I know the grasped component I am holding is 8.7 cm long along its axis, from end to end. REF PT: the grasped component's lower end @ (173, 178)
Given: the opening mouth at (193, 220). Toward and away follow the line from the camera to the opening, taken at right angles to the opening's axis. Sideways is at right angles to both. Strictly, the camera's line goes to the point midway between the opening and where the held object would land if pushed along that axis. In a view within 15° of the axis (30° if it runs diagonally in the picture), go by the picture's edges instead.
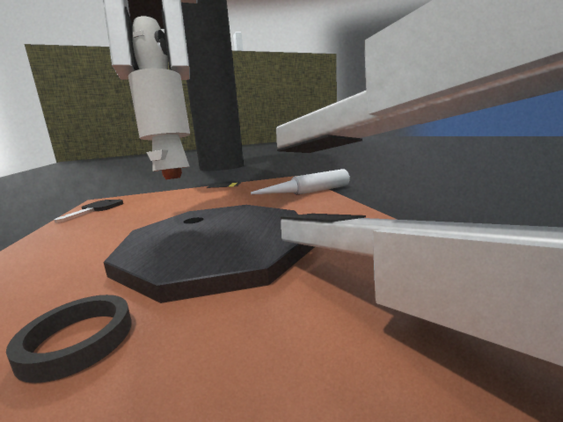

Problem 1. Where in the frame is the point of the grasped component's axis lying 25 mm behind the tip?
(165, 136)
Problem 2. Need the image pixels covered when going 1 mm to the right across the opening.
1.7
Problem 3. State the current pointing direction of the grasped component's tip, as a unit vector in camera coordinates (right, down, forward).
[0.12, 0.98, 0.13]
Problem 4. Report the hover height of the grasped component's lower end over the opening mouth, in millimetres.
26.0
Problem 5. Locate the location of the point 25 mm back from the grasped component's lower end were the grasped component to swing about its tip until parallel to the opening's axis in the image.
(165, 135)
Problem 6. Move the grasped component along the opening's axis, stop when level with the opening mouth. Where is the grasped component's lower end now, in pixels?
(180, 220)
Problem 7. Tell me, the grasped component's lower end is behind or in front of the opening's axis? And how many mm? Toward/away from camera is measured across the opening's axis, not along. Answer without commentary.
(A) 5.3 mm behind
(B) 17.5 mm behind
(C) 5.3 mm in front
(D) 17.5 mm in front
A
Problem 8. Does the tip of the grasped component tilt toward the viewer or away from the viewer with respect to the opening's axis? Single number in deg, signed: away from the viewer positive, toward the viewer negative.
-8
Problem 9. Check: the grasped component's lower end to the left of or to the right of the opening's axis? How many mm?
7.7 mm left
